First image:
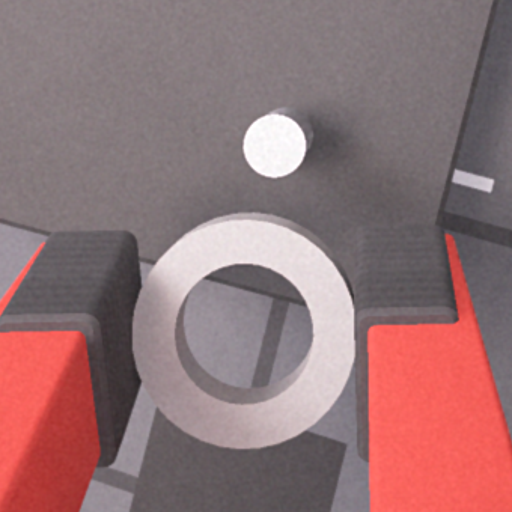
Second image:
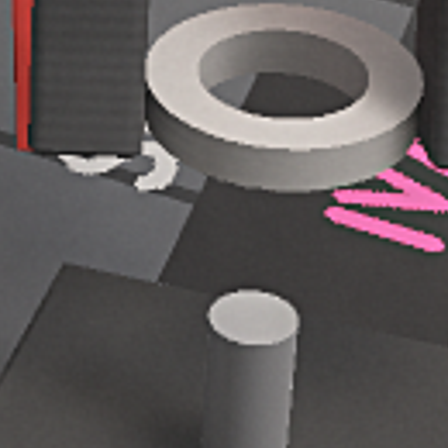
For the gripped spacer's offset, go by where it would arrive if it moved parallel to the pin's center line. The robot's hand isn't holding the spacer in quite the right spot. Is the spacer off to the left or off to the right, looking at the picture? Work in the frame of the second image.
It's off to the right.
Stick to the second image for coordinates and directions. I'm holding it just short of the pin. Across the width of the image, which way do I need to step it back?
To the left.
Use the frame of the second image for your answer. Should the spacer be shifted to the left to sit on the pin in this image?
Yes
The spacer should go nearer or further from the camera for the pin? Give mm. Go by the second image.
Nearer, 17.7 mm.
